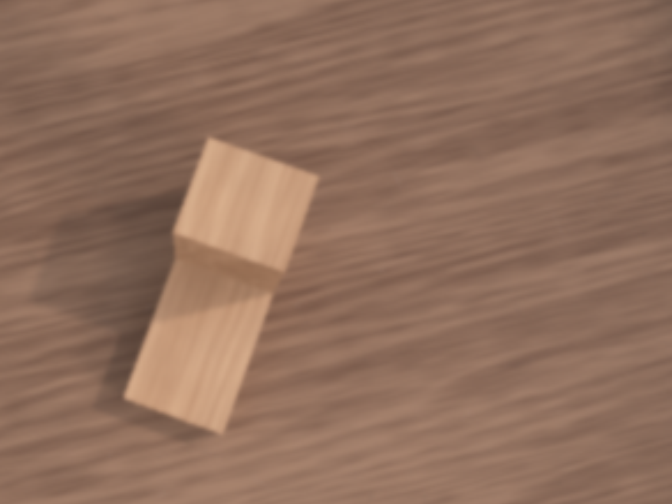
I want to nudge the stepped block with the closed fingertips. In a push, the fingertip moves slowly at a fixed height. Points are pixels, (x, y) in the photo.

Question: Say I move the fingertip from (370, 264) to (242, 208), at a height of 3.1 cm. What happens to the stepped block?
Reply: It slides, and turns counterclockwise by about 25° (seen from above).
